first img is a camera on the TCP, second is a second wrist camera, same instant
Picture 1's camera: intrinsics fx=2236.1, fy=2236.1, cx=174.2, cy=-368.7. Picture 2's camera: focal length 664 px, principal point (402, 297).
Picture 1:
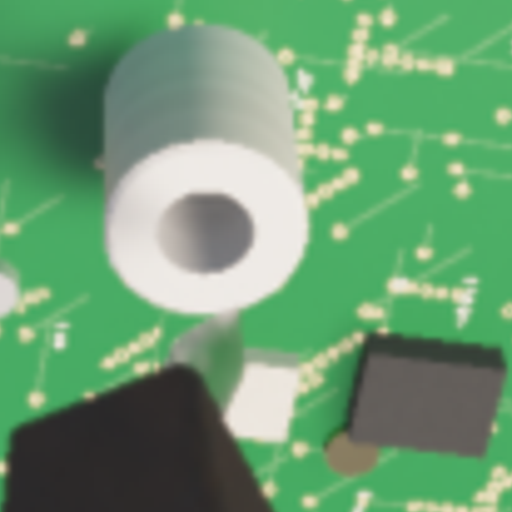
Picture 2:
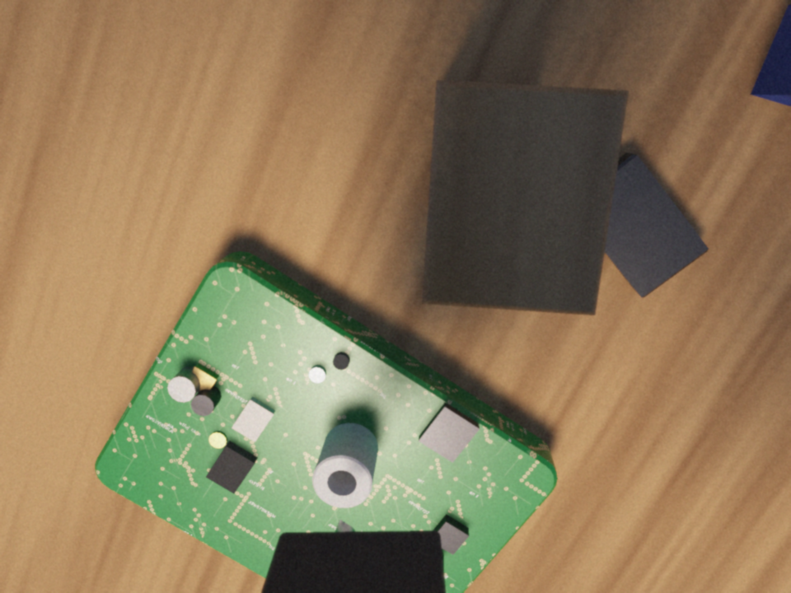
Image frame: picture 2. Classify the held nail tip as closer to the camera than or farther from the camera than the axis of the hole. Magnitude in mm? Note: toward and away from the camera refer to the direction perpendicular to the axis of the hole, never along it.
1.6 mm farther
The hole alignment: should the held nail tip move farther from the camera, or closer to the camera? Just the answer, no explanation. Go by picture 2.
closer
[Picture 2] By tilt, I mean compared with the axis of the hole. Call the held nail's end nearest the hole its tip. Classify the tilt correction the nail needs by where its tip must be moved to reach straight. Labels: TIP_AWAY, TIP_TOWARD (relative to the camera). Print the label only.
TIP_TOWARD
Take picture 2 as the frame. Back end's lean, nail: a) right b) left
a
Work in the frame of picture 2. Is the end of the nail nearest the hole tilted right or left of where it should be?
left
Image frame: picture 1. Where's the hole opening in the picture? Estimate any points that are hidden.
(205, 232)
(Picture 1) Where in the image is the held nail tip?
(235, 311)
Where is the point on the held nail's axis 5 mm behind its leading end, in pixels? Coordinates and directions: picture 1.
(214, 351)
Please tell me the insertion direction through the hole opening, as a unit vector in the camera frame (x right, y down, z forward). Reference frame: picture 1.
[-0.03, -0.35, 0.94]
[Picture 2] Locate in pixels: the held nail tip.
(340, 521)
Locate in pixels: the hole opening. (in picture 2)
(341, 483)
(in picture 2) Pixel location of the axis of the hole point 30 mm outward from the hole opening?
(315, 583)
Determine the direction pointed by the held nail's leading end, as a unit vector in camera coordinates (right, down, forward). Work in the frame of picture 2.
[-0.22, -0.11, 0.97]
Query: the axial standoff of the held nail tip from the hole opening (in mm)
10.2
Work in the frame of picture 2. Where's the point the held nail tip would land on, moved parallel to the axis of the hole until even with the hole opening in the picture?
(347, 491)
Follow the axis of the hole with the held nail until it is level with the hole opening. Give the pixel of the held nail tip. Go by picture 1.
(226, 207)
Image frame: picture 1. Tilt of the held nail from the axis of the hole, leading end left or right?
right
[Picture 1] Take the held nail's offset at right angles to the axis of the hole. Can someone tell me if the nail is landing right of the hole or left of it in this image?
It's landing right of it.
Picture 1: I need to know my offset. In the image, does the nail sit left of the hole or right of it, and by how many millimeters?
Right of it, 1.4 mm
